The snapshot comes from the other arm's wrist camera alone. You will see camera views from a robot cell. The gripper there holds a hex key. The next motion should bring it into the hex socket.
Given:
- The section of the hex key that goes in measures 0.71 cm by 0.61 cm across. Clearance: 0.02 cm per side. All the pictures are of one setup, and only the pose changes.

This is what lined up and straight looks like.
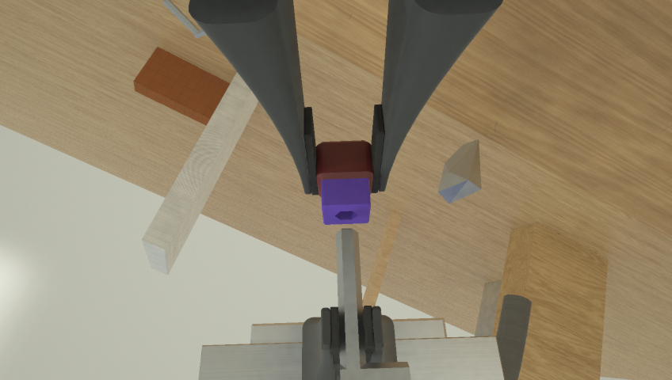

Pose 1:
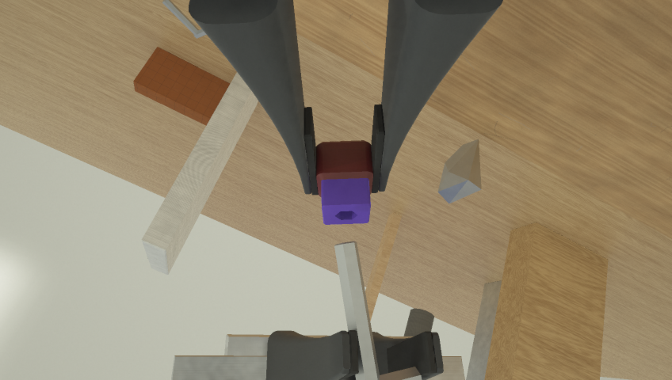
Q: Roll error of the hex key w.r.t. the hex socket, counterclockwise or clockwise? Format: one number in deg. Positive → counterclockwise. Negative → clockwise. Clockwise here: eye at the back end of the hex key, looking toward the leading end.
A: -14.4
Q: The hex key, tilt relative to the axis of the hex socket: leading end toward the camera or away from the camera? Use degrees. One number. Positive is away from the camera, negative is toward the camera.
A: -18.5
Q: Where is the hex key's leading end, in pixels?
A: (345, 242)
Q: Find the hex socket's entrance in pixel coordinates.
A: (346, 215)

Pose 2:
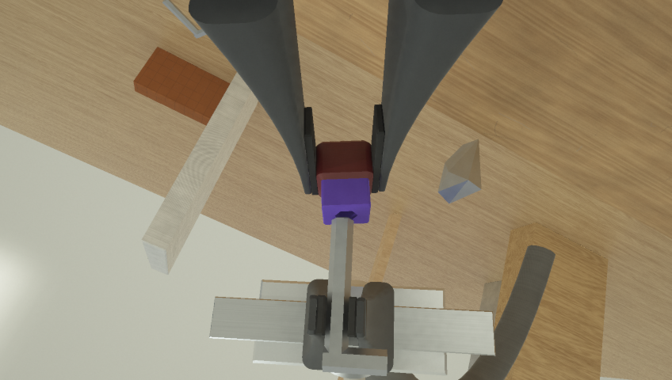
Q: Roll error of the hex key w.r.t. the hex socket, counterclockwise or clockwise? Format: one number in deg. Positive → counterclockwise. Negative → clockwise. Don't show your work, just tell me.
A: +2.8
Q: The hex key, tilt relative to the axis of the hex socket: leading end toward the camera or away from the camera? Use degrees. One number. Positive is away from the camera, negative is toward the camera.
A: -9.3
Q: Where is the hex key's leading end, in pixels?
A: (342, 219)
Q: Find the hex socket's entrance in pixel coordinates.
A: (346, 215)

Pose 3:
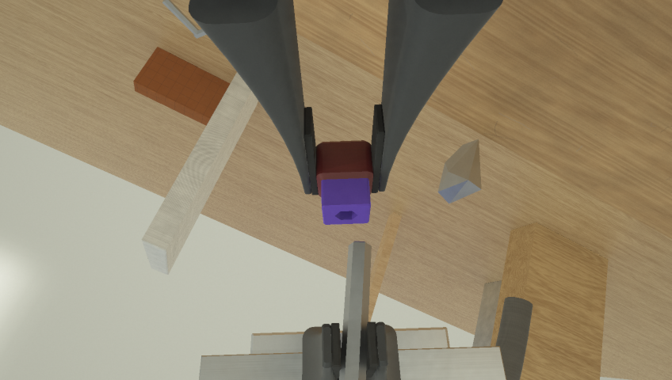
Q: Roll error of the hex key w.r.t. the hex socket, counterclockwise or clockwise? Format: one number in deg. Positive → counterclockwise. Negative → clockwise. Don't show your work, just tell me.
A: +5.5
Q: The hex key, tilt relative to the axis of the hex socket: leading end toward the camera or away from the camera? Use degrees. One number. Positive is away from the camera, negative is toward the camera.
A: +0.5
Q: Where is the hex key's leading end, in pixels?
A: (360, 244)
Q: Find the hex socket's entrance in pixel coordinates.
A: (346, 215)
